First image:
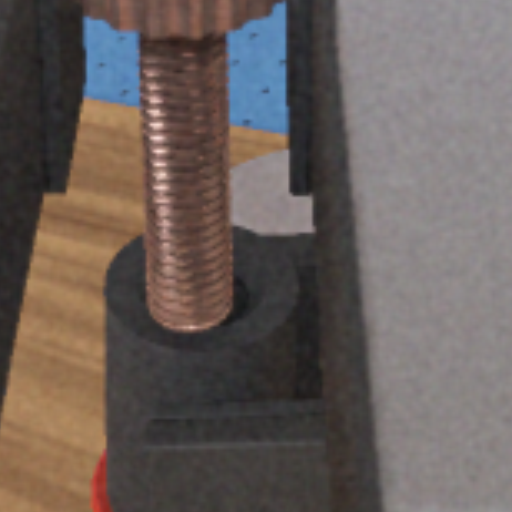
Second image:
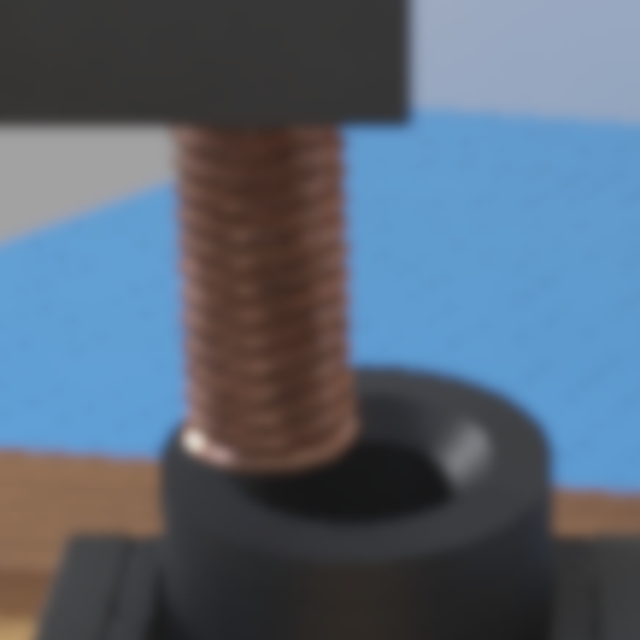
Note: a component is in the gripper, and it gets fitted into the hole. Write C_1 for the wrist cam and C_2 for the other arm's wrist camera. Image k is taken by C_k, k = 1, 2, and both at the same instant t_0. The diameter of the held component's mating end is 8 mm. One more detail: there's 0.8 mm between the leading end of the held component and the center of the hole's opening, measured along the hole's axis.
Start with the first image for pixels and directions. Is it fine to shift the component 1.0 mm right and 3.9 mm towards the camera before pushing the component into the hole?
No. That move goes the wrong way. Shift the component 1.0 mm right and 3.9 mm away from the camera. Then guide it straight in.
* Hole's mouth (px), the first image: (201, 282)
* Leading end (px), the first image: (190, 304)
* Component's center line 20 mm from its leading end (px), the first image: (185, 121)
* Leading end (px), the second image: (270, 434)
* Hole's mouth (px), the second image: (356, 456)
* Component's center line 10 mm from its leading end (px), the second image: (263, 236)
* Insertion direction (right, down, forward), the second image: [0.00, 0.88, 0.48]
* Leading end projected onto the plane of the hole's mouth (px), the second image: (271, 449)
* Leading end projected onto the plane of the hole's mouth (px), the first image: (190, 311)
